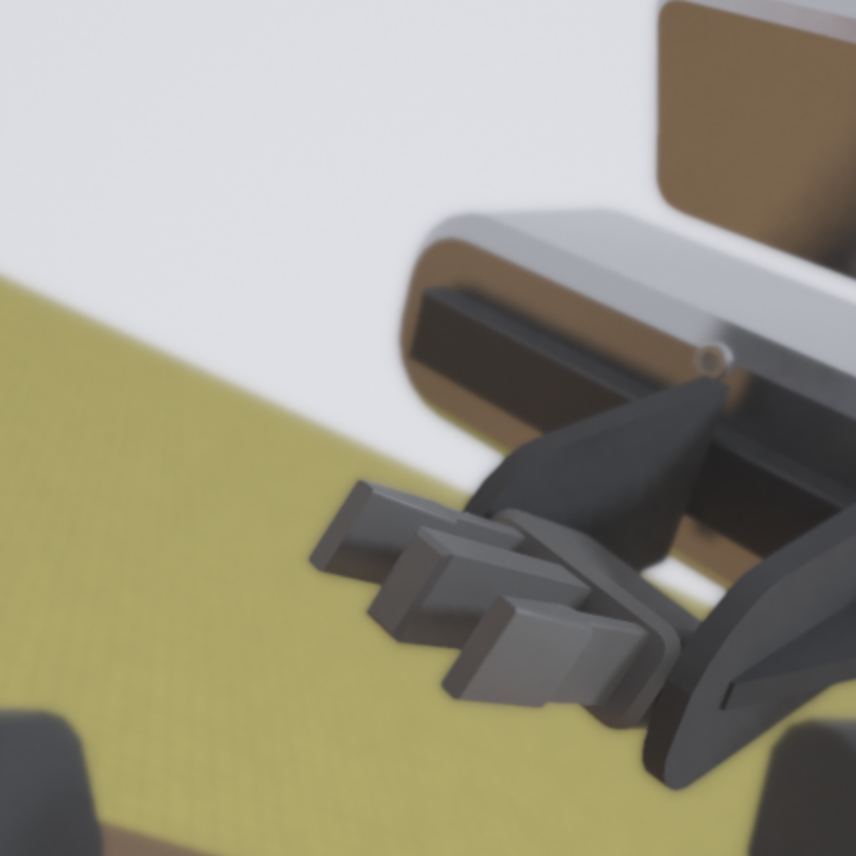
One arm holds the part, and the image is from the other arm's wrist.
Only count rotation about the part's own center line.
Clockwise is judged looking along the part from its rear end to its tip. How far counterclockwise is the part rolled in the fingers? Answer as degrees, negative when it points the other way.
4
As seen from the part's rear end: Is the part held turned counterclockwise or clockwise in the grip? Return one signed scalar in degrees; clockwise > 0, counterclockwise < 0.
-4
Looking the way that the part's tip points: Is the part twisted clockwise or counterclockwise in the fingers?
counterclockwise
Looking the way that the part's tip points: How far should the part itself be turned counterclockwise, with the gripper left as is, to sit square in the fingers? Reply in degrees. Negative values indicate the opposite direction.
-4
